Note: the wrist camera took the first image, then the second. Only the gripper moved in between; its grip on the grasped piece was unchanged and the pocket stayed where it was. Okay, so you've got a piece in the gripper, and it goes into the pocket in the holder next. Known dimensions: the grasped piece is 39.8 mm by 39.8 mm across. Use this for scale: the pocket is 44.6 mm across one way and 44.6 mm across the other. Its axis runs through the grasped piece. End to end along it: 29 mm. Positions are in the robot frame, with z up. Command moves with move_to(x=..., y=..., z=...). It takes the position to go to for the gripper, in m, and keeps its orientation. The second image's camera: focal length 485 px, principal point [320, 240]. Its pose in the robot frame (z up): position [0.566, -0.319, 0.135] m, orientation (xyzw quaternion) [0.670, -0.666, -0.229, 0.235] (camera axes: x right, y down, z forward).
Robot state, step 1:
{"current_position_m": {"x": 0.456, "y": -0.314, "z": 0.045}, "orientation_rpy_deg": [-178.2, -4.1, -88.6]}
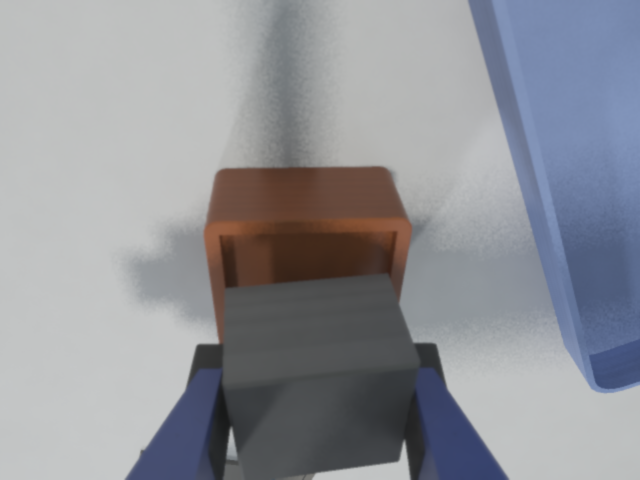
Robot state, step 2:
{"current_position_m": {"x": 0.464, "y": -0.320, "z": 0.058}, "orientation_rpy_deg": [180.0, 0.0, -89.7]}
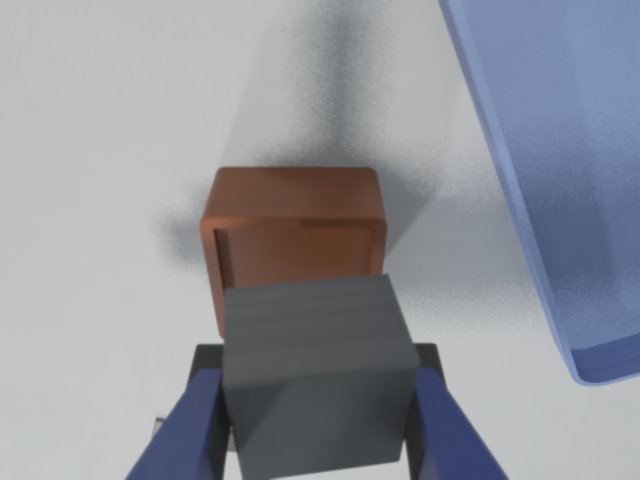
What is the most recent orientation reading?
[180.0, 0.0, -89.7]
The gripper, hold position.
move_to(x=0.464, y=-0.320, z=0.058)
